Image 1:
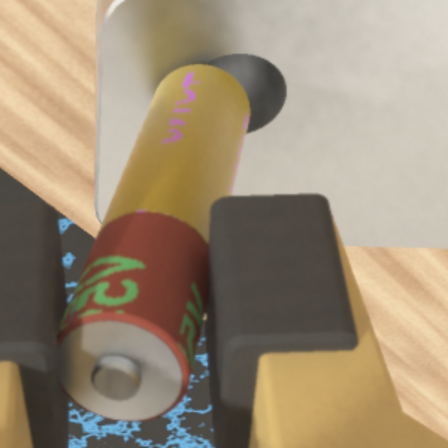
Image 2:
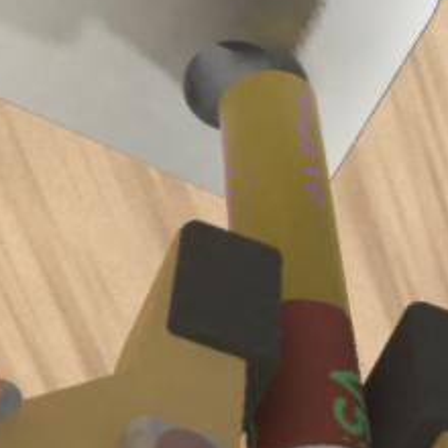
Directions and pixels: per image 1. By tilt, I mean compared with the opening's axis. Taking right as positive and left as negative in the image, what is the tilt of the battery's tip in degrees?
10°
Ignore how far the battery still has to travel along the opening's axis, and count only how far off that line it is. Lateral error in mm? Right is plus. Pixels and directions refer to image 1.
-3.8 mm
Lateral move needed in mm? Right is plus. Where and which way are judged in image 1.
3.8 mm
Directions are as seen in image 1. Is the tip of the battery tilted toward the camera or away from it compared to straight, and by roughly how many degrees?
Away from the camera, 14°
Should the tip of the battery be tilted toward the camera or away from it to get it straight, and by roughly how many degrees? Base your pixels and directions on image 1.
Toward the camera, 14°
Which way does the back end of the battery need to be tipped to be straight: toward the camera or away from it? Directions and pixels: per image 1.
The back end needs to be tipped away from the camera.
